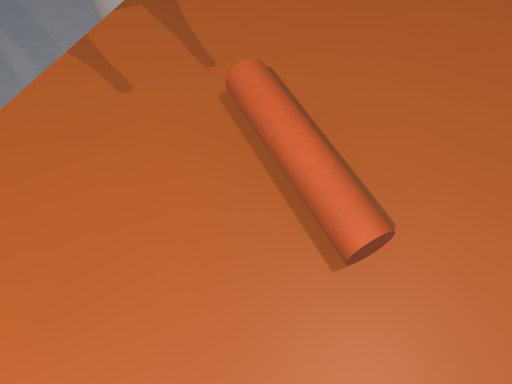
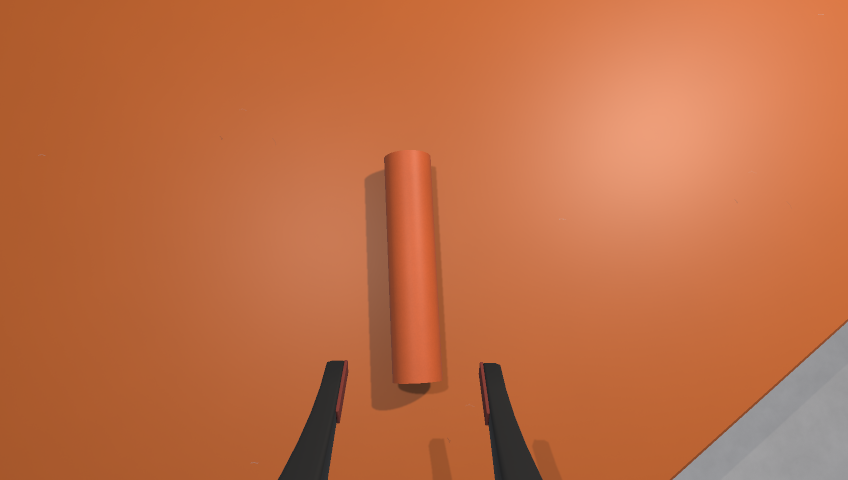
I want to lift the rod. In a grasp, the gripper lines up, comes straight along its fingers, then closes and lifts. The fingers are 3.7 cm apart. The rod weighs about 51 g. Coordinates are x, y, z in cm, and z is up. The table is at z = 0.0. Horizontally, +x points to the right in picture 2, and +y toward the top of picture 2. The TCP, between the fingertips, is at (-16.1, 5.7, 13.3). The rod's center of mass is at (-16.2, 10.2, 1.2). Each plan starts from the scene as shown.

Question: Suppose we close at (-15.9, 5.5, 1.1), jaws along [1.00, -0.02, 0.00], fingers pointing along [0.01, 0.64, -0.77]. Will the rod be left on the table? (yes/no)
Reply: no

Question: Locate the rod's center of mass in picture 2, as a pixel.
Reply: (412, 265)

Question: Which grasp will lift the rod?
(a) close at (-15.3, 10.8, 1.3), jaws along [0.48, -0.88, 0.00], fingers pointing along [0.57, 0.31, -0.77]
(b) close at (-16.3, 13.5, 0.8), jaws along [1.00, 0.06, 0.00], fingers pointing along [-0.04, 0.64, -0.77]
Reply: (b)

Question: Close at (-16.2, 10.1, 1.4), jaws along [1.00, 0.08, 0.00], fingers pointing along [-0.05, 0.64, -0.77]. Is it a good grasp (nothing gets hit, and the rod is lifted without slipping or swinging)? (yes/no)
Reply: yes

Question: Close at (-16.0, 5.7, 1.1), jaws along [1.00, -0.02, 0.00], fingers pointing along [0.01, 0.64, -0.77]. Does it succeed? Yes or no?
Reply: Yes

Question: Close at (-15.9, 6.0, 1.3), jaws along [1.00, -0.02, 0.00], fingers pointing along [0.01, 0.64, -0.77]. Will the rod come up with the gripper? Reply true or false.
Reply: true

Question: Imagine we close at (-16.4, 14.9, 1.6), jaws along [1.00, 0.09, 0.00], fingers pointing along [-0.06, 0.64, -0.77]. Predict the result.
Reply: It's held firmly, and lifts cleanly.
